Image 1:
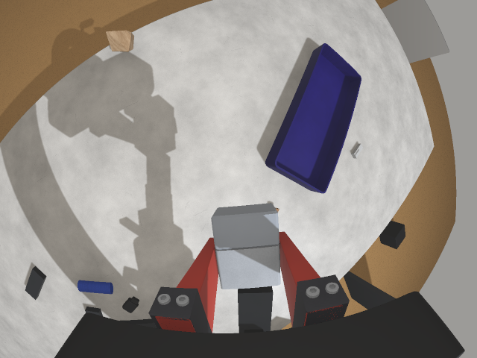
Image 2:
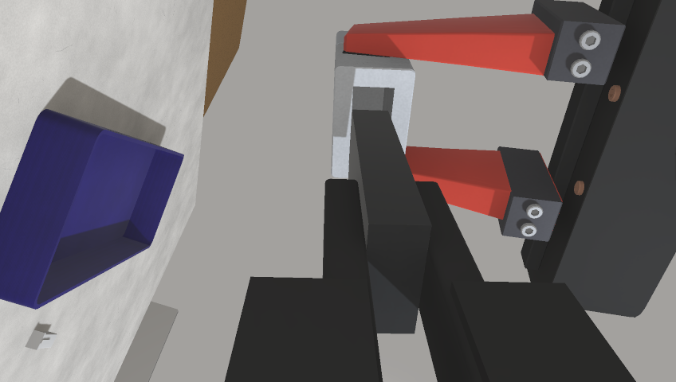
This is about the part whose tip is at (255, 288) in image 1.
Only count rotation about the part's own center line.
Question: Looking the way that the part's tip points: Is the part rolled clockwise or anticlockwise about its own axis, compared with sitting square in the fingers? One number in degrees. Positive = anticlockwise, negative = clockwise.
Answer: 0
